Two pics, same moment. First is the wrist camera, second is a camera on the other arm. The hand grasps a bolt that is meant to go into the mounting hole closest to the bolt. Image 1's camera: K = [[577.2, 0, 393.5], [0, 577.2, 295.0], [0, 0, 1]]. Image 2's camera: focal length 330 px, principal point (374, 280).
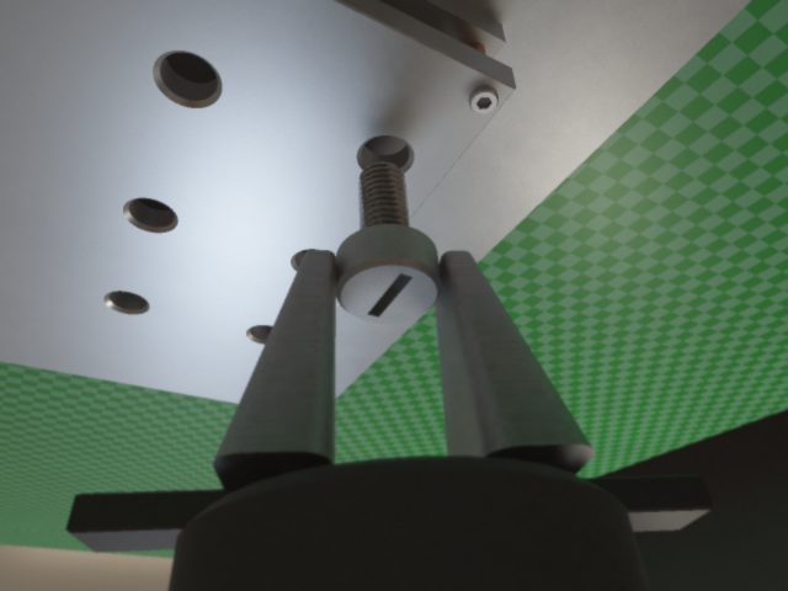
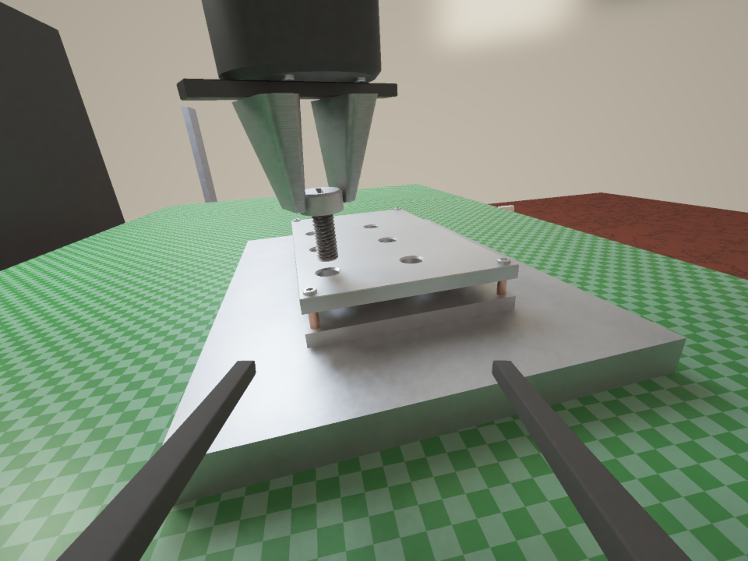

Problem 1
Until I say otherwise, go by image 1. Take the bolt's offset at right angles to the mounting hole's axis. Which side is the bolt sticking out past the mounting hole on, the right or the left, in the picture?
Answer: left
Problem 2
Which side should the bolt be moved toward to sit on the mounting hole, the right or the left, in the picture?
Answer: right
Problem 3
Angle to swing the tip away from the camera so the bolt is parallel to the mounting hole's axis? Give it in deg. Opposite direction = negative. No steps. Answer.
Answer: -2.6
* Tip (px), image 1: (381, 179)
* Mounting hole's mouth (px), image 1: (385, 157)
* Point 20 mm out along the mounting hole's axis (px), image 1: (386, 215)
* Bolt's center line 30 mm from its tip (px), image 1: (387, 271)
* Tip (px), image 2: (328, 258)
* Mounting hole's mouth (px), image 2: (328, 271)
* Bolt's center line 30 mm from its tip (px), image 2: (321, 204)
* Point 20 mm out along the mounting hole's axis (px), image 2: (323, 237)
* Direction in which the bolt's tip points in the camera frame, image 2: [0.06, 0.90, 0.42]
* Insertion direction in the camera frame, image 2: [0.07, 0.93, 0.37]
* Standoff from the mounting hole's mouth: 8 mm
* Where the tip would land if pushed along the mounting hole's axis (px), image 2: (329, 271)
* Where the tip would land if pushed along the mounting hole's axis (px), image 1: (381, 158)
